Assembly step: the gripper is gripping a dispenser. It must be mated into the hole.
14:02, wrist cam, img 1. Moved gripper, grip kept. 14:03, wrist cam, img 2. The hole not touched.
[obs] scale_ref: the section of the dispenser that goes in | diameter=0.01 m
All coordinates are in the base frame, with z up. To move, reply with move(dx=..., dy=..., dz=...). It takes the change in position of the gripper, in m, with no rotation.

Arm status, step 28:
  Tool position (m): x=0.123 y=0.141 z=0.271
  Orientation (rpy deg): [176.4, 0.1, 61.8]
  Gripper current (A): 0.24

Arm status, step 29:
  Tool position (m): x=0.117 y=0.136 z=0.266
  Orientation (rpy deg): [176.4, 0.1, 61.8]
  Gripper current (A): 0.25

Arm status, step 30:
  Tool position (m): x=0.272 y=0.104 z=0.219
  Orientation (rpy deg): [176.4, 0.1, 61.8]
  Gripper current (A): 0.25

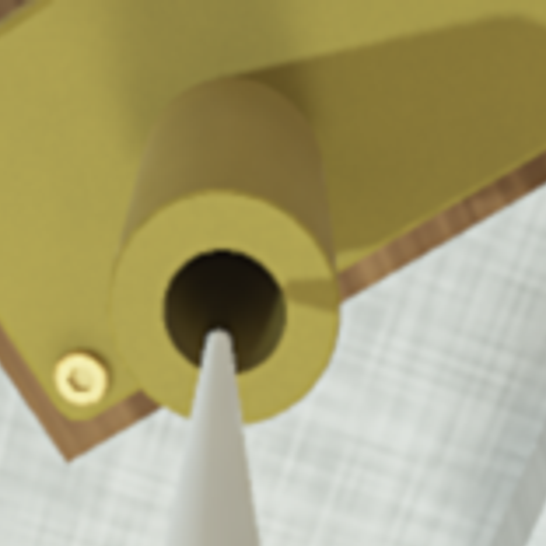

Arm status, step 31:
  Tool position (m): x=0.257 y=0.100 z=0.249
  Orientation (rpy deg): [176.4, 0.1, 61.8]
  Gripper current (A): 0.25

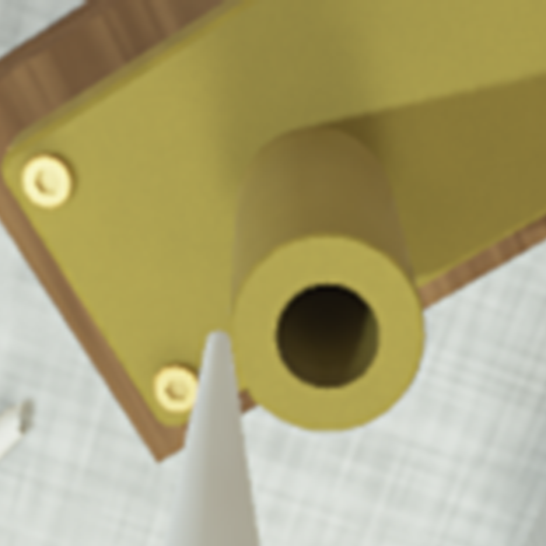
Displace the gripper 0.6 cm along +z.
move(dx=0.000, dy=0.000, dz=0.006)
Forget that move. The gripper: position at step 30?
x=0.272 y=0.104 z=0.219
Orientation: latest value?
[176.4, 0.1, 61.8]
